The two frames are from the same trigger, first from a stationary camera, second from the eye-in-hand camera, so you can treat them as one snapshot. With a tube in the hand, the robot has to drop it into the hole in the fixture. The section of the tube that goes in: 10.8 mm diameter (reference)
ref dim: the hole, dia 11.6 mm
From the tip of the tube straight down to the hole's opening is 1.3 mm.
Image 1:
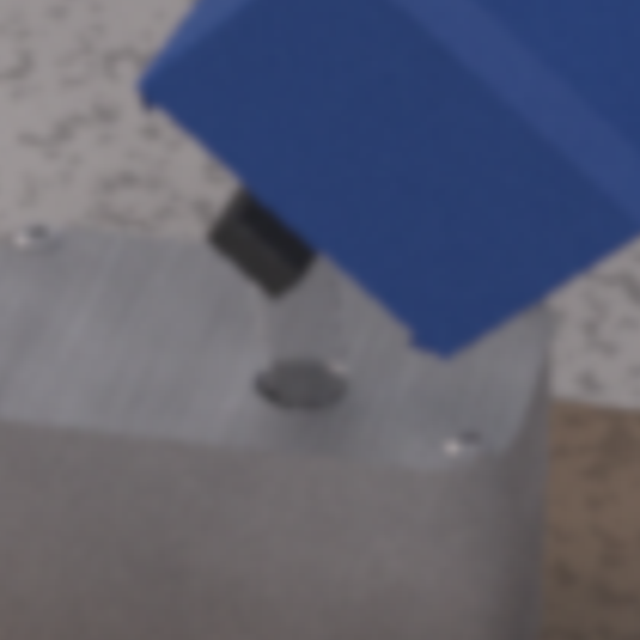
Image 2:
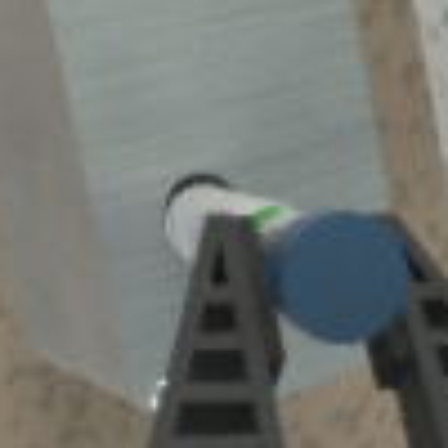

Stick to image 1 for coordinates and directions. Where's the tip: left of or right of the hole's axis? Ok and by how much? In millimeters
0.7 mm right
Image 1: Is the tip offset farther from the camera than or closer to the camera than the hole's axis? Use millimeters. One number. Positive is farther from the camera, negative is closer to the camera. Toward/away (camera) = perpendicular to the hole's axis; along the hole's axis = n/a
-1.2
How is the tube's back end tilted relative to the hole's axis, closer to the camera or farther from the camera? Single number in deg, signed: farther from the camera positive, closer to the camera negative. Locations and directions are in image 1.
-13
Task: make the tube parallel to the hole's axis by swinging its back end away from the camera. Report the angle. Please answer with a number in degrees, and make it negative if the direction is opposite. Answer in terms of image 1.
13
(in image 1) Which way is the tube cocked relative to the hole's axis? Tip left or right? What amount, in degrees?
6° right
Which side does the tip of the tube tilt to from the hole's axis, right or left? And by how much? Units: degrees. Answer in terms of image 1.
6° right
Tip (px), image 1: x=306, y=379
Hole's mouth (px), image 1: x=301, y=382
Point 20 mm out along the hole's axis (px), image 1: x=302, y=252
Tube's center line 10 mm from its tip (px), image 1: x=299, y=325
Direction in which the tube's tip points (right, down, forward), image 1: [-0.01, 0.74, 0.67]
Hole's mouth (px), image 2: x=202, y=214
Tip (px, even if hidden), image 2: x=201, y=222
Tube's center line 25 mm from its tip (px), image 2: x=243, y=238
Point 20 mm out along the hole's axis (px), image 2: x=269, y=224
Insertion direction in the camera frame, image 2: [-0.24, -0.06, 0.97]
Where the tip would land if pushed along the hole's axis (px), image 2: x=197, y=222
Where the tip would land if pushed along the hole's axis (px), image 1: x=306, y=387
